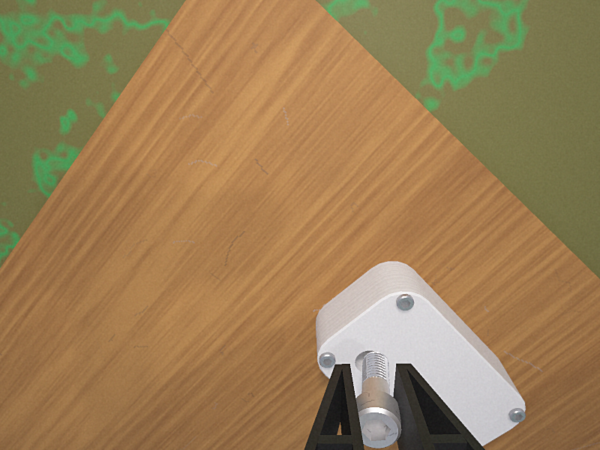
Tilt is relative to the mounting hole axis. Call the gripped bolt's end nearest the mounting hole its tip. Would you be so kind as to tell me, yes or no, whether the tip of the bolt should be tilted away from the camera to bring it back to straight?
No
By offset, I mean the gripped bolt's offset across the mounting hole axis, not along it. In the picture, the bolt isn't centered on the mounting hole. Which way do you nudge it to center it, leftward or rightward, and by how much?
Leftward, 2.1 mm
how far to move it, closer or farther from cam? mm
farther, 9.9 mm
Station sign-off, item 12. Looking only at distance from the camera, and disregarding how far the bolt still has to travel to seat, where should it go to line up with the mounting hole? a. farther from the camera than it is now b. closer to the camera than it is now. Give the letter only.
a
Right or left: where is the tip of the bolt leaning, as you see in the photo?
right
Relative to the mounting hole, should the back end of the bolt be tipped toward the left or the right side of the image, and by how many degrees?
Toward the right side, 7 degrees
